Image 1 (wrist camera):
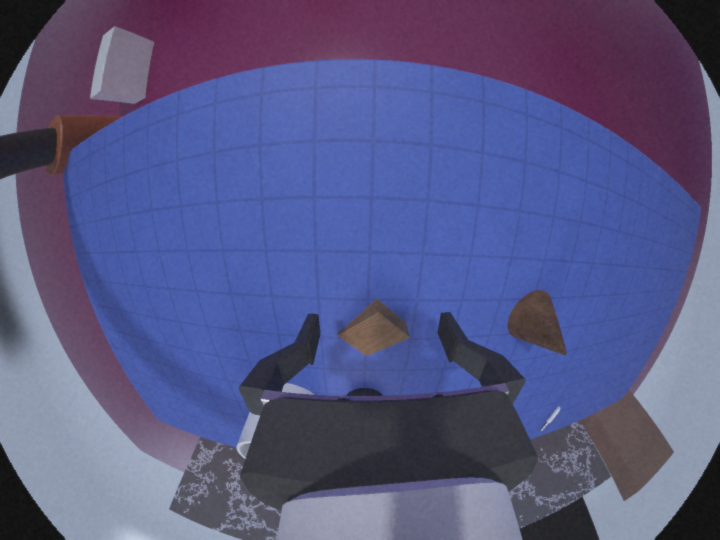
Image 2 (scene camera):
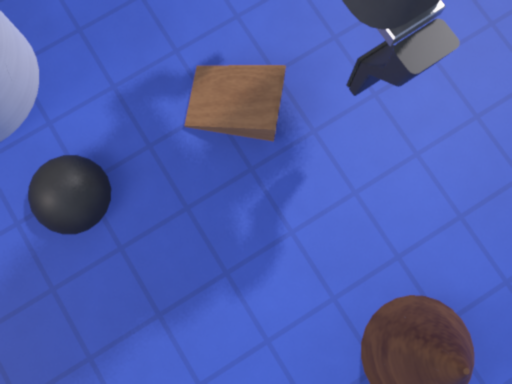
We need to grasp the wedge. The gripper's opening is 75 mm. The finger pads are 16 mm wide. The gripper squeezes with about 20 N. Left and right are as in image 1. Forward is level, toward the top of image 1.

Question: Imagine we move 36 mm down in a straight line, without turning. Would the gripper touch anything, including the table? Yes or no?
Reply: No
